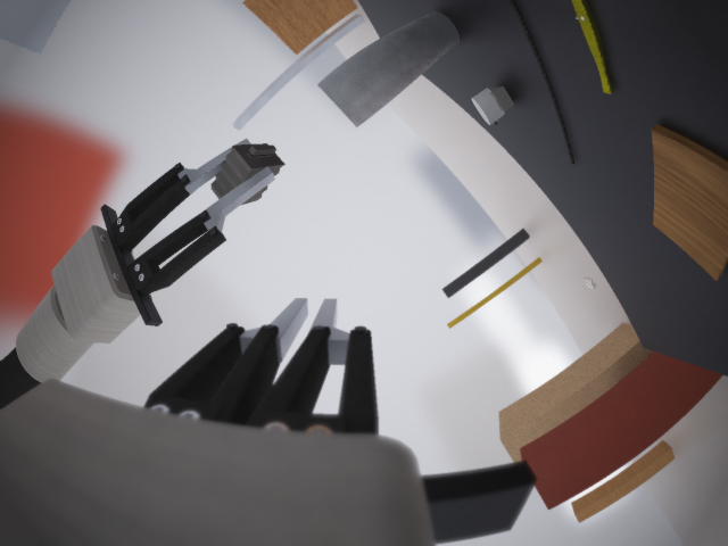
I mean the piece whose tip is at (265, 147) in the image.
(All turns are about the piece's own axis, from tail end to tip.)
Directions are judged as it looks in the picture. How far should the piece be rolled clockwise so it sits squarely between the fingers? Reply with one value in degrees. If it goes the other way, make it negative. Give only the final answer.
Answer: 9
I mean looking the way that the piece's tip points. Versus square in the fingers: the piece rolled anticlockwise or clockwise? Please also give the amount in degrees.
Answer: 9° clockwise
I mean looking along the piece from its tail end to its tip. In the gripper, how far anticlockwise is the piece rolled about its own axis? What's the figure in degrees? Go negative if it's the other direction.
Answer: -9
